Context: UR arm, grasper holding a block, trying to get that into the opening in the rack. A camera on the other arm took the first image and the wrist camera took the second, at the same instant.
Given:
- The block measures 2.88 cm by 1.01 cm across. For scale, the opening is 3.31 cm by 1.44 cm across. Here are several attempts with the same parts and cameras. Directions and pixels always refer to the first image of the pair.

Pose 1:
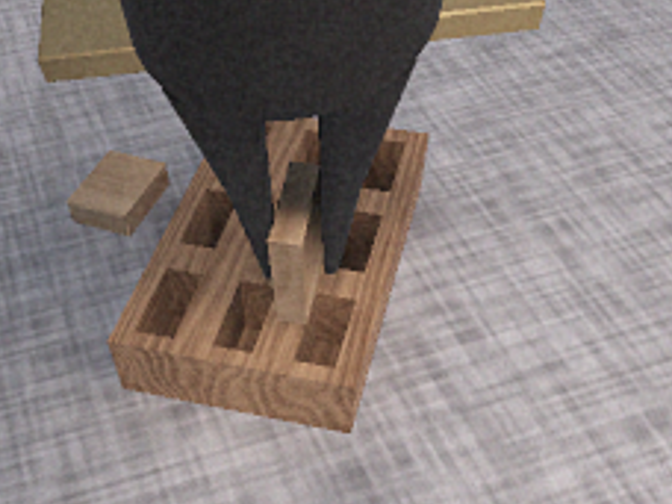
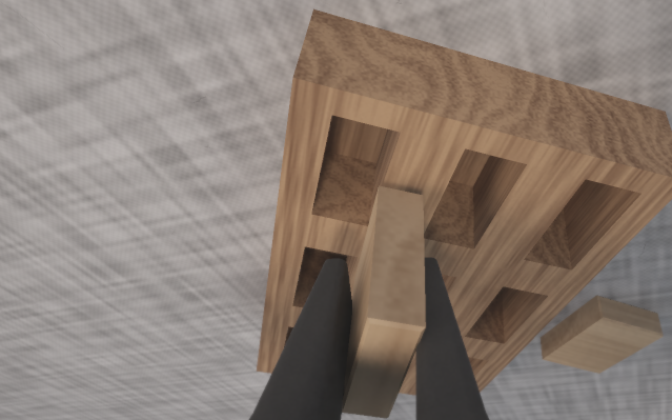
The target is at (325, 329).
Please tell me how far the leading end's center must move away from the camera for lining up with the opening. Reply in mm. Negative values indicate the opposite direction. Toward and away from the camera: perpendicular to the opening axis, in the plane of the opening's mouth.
-12.1
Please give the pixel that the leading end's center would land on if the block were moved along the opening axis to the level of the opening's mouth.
(301, 304)

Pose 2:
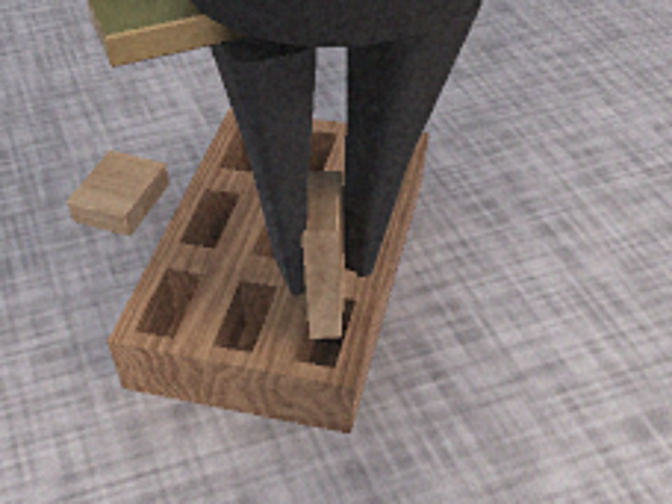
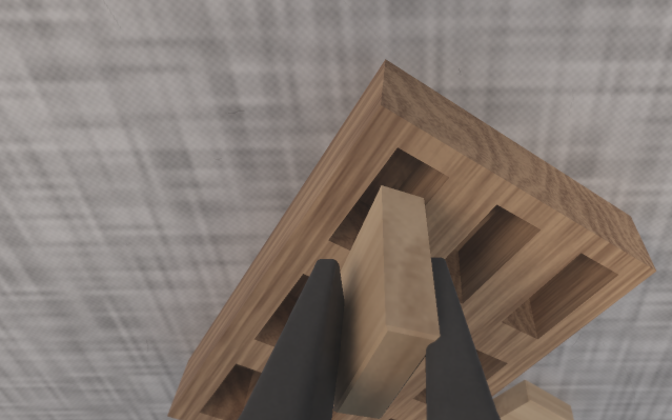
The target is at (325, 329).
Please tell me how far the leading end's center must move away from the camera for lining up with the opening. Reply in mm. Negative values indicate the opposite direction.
-2.3
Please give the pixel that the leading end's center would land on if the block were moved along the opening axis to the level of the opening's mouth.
(327, 324)

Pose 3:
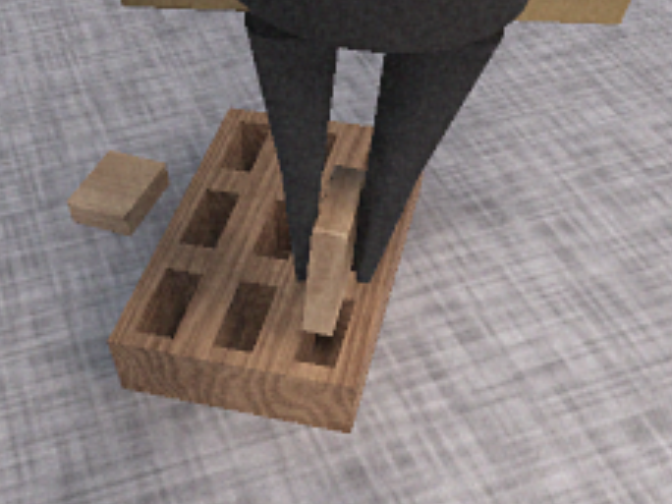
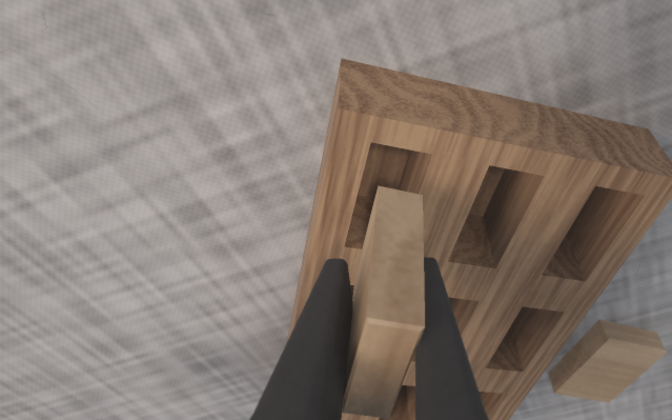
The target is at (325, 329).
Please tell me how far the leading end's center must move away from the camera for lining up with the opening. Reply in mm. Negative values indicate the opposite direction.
-2.8
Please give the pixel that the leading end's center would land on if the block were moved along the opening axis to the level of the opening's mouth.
(325, 323)

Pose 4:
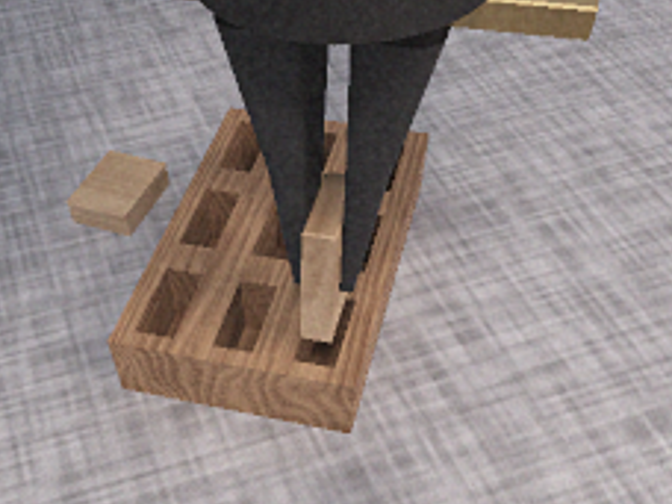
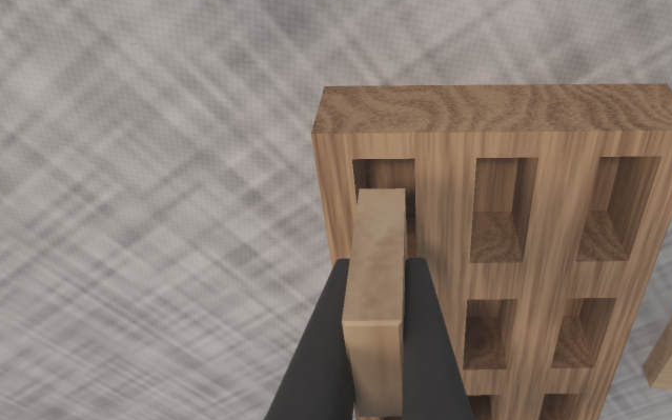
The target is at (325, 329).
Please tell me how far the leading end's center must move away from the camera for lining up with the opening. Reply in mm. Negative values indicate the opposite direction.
0.0
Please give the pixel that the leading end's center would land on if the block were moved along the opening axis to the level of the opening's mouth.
(325, 329)

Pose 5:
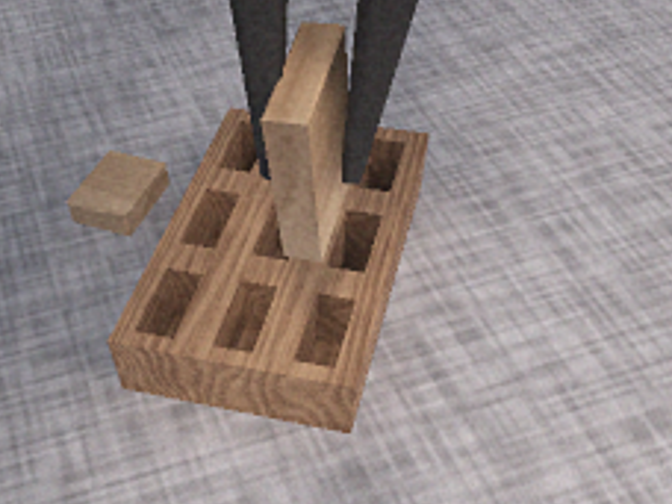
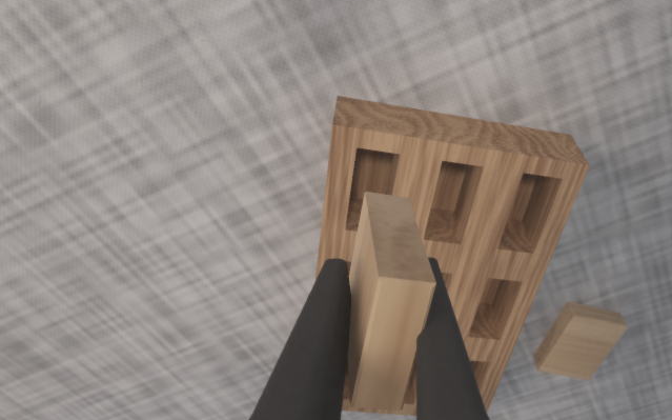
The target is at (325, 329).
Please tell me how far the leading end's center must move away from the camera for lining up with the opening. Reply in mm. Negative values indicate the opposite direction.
+19.2
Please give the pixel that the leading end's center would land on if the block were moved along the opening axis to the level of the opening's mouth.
(314, 371)

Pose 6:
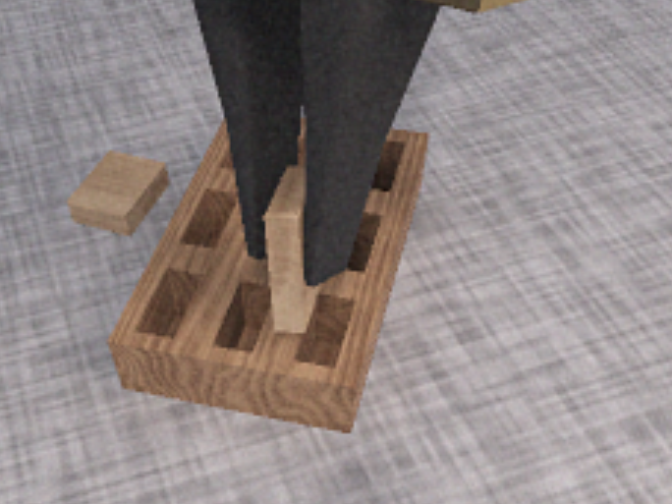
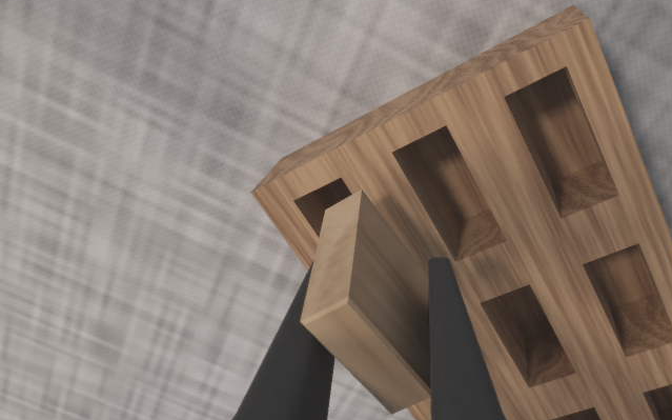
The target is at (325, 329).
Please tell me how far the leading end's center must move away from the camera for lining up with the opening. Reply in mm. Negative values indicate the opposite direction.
-2.2
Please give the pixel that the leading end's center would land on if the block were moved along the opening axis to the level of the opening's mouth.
(298, 324)
